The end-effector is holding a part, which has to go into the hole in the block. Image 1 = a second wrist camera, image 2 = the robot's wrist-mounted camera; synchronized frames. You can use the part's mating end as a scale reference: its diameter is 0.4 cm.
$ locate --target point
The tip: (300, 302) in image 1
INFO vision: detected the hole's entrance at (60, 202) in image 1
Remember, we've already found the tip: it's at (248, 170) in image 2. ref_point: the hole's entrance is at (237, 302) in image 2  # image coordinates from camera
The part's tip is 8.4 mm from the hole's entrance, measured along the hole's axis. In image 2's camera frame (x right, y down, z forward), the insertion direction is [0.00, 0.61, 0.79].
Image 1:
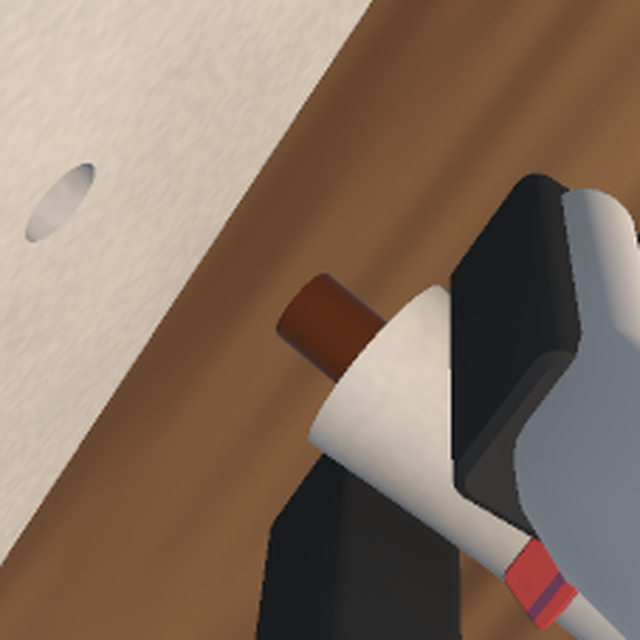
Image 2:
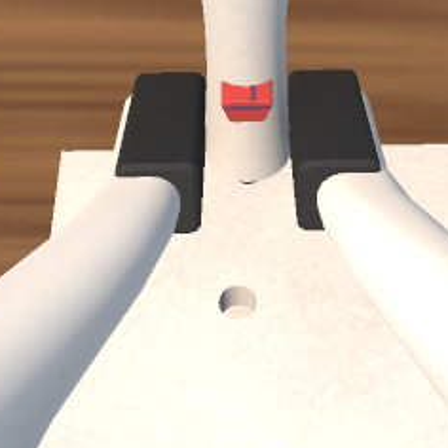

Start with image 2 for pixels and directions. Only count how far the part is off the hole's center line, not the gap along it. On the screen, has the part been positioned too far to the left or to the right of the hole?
It has been positioned too far to the right.
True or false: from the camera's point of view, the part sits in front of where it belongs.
False
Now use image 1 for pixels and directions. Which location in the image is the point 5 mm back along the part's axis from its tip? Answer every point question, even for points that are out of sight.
(377, 366)
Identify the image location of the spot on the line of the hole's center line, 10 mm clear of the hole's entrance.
(229, 345)
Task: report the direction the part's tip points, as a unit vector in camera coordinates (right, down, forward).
[-0.76, -0.64, 0.11]
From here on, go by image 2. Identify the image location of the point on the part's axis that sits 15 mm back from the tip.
(246, 87)
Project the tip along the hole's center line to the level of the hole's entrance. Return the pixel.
(248, 210)
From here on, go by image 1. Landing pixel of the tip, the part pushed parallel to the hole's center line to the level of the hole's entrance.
(174, 197)
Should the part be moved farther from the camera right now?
No
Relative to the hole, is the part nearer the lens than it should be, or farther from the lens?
Farther
